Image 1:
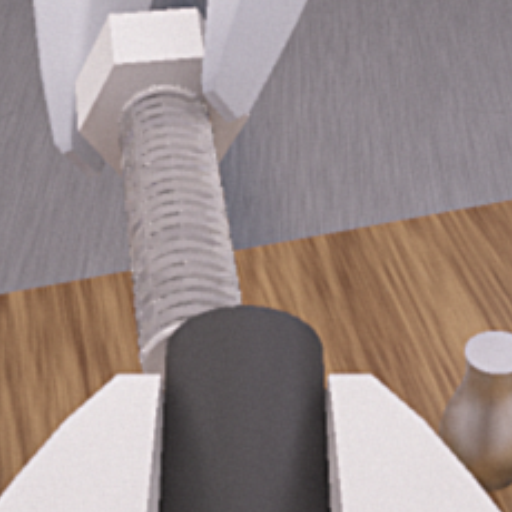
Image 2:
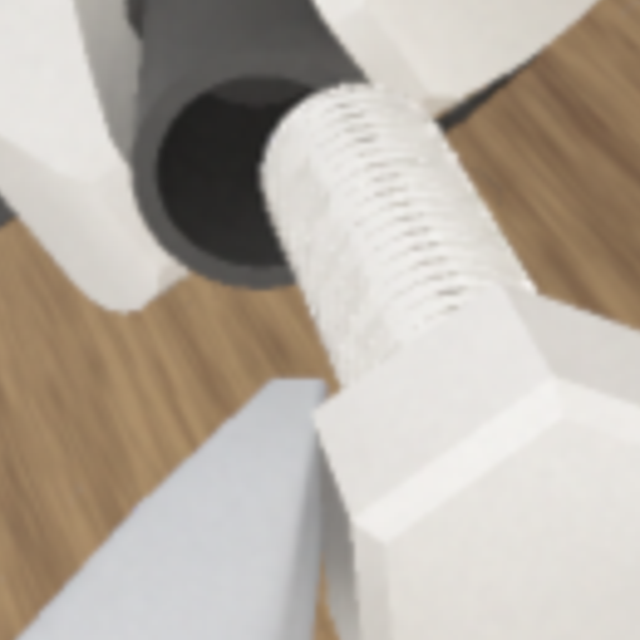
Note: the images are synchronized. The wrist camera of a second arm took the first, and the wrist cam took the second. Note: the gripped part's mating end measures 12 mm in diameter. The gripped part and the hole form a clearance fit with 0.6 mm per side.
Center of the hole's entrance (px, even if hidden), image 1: (244, 354)
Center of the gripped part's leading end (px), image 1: (196, 363)
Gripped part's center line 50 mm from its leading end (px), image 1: (157, 73)
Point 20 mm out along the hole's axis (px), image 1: (244, 210)
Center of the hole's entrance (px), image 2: (260, 172)
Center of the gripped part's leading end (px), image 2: (353, 169)
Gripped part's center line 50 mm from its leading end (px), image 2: (565, 591)
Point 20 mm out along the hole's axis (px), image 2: (264, 315)
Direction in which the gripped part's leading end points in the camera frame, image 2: [-0.24, -0.37, 0.90]
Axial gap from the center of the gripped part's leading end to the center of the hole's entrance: 1.0 mm
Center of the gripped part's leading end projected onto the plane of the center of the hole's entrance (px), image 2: (352, 163)
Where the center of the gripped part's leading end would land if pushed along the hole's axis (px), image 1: (196, 370)

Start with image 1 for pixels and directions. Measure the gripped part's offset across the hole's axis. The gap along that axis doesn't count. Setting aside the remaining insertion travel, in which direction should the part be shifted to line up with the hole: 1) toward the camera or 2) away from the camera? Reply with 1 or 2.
1

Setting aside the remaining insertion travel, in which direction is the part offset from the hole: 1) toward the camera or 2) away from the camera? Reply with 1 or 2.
2

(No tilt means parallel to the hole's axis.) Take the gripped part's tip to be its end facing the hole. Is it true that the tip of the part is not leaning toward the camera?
No

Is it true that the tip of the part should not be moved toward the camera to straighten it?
Yes

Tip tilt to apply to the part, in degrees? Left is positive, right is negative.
+7°

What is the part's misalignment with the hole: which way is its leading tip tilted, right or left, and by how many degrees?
Right, 7 degrees

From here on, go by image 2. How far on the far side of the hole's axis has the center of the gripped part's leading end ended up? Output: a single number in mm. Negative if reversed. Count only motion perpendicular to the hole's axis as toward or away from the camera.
-0.2
